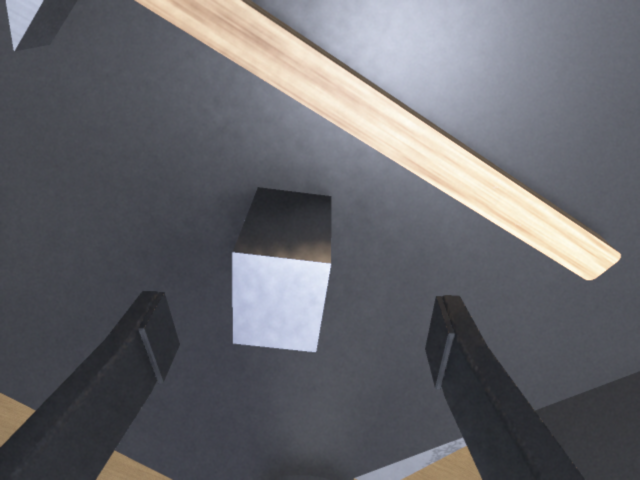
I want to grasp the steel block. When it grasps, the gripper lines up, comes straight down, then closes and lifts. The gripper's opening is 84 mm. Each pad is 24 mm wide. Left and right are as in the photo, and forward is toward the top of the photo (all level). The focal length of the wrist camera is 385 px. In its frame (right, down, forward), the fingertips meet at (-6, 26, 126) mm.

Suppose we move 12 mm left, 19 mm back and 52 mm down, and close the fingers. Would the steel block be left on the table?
No
